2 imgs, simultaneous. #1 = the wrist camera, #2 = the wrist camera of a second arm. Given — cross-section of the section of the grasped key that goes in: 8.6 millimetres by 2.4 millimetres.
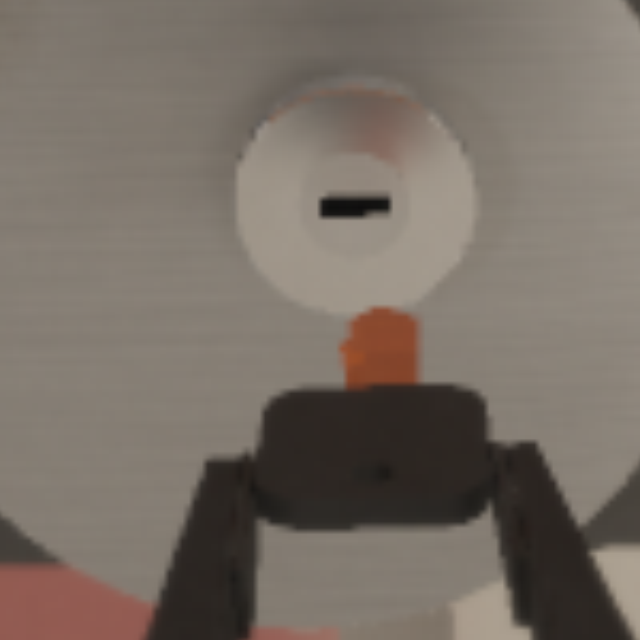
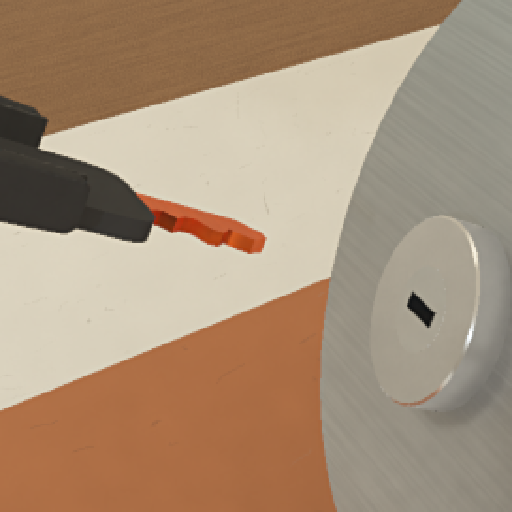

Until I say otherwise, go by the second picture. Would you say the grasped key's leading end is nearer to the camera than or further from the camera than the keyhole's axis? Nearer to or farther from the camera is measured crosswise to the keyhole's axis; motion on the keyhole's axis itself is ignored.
further

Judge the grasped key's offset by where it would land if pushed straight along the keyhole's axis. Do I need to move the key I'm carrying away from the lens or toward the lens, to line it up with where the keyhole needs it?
I need to move it toward the lens.

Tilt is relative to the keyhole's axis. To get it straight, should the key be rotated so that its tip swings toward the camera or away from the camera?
Toward the camera

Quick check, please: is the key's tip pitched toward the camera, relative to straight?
No

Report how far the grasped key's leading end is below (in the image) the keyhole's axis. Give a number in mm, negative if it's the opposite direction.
-4.3

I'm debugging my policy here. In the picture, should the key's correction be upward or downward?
Downward

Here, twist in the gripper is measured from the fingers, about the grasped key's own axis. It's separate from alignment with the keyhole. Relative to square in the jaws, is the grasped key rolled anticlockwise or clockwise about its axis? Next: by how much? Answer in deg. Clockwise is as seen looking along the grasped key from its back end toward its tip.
0 degrees
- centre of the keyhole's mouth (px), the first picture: [354, 206]
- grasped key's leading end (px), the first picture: [382, 317]
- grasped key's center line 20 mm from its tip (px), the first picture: [377, 398]
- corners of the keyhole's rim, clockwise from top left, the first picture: [319, 196], [388, 194], [389, 215], [320, 217]
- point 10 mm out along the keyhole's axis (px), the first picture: [353, 233]
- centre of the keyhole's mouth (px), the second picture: [420, 309]
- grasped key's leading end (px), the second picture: [260, 242]
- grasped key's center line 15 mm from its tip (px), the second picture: [169, 217]
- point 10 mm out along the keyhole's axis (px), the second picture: [368, 297]
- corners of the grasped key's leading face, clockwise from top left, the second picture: [260, 232], [267, 238], [261, 252], [254, 246]
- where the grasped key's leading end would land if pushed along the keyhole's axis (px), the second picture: [419, 282]
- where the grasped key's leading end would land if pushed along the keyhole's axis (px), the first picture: [382, 230]
